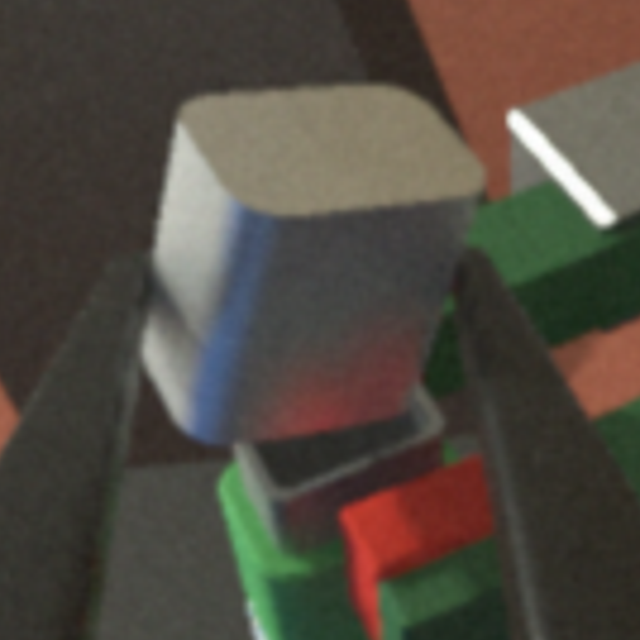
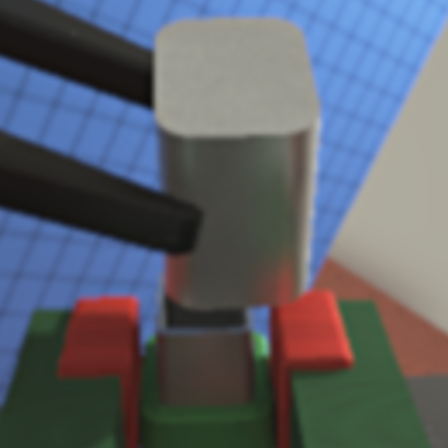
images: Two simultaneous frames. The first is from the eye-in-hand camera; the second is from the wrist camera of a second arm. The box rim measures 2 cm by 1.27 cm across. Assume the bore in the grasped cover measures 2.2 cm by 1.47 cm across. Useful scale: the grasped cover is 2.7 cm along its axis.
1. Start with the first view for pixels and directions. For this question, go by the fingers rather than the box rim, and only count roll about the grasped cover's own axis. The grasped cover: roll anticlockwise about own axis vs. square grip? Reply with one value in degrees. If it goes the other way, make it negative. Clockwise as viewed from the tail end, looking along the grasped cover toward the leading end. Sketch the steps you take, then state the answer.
Across its leading end, its midline runs from [157, 387] to [387, 351]
Square in the fingers, that would run from [149, 350] to [401, 387]
So it's rolled about 24° anticlockwise
Answer: 24
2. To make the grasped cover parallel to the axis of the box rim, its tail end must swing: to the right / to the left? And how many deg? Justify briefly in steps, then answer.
Leading end at [276, 369]
20 mm back along its center line: [317, 210]
If it were straight, that would be at [249, 228]
The difference has a component of 70.4 px to the right
At about 10.84 px/mm, that's 70.4 / 10.84 = 6.5 mm
Its tail end leans asin(6.5 / 20) = 19° that way, so its leading end points to the left
Answer: 19° left
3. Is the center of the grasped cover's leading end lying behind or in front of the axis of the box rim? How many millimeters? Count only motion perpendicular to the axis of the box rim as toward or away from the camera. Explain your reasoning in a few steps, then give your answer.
The first view: leading end at [276, 369], box rim at [335, 423]
The second view: leading end at [232, 241], box rim at [203, 298]
Let g be the gap along the axis, d the offset away from the first view's camera, and s the offset to the right in the first view
s ≈ -5.0 mm
In the first view it looks 6.3 mm out along the axis: 0.62 g + 0.78 d + 0.02 s = 6.3
In the second view it looks 7.8 mm out along the axis: 0.9 g - 0.12 d - 0.42 s = 7.8
Solving: g = 6.7 mm, d = 2.9 mm
Answer: 2.9 mm behind
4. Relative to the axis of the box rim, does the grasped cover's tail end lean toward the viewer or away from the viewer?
Away
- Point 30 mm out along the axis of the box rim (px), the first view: [303, 214]
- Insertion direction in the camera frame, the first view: [0.18, 0.74, 0.65]
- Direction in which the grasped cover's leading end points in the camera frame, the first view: [-0.14, 0.82, 0.56]
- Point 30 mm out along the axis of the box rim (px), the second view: [197, 82]
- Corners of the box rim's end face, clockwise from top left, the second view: [159, 270], [246, 267], [254, 331], [154, 334]
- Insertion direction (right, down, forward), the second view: [0.02, 0.94, 0.35]
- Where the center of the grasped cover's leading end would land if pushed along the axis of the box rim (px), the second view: [233, 285]
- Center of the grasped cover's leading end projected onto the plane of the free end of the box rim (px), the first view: [284, 410]
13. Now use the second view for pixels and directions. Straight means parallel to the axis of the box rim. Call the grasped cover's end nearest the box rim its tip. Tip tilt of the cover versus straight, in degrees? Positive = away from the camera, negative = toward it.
+20°
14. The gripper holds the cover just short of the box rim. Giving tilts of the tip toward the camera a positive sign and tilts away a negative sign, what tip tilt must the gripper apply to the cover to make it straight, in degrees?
+20°
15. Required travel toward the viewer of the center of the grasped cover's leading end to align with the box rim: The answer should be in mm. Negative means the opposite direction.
4.0
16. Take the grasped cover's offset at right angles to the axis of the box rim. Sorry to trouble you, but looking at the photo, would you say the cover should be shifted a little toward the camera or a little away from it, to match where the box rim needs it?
toward
